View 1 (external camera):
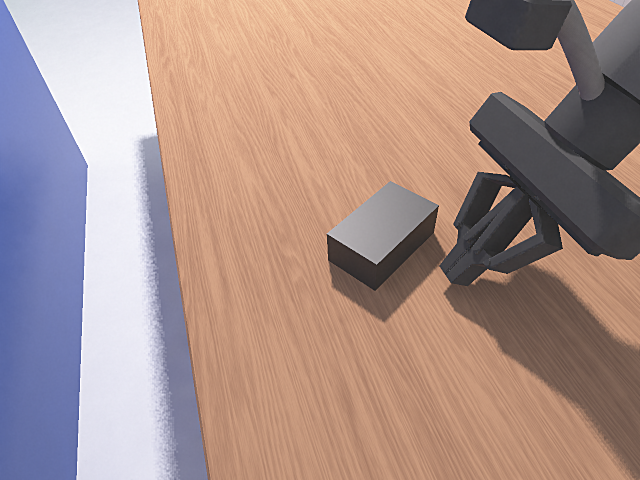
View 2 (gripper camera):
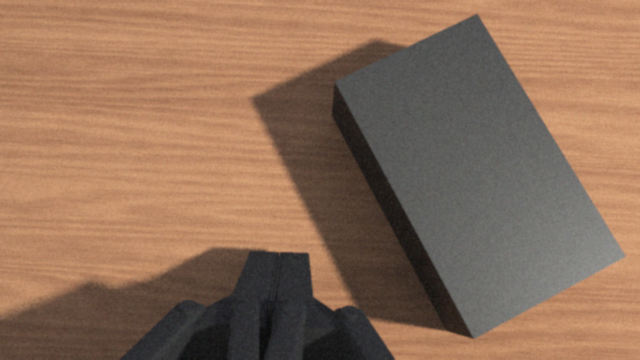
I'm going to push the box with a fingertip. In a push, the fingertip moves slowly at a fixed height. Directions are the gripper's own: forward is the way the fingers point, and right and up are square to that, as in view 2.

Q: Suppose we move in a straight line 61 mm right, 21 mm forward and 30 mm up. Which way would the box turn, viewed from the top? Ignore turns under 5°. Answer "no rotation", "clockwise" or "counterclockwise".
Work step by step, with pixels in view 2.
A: The push goes from (279, 279) to (465, 175).
In view 2, it goes mostly right.
The center of mass is at (461, 177). Projected to the push's height, it's at (456, 181).
The push's line passes through the center of mass.
Pushing right, through the center of mass, slides it with almost no turn.
Answer: no rotation

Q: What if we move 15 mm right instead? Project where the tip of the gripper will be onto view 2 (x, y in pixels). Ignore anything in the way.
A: (325, 281)

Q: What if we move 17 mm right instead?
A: (331, 281)
